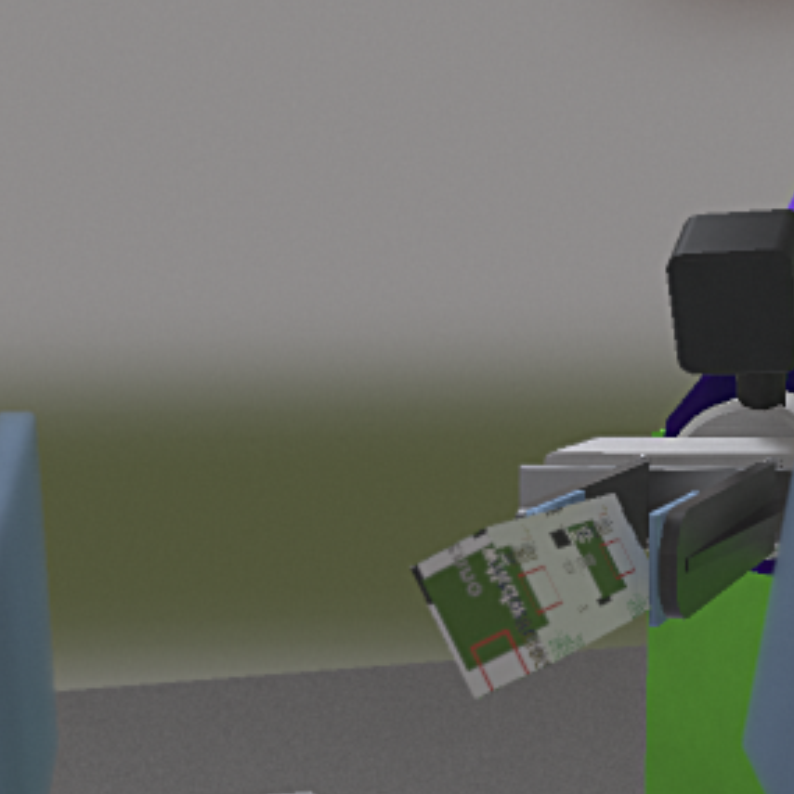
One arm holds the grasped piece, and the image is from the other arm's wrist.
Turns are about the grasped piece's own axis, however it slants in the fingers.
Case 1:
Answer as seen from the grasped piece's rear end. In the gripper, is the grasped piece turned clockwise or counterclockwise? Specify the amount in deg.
28 degrees clockwise
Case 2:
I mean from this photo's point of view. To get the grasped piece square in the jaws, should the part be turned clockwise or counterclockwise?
Clockwise
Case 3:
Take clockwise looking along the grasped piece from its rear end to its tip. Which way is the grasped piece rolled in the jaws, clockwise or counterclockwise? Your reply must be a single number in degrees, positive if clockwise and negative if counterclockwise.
28
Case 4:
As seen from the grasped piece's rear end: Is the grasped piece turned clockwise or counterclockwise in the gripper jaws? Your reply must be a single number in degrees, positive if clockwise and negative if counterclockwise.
28
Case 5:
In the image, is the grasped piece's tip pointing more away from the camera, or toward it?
Toward
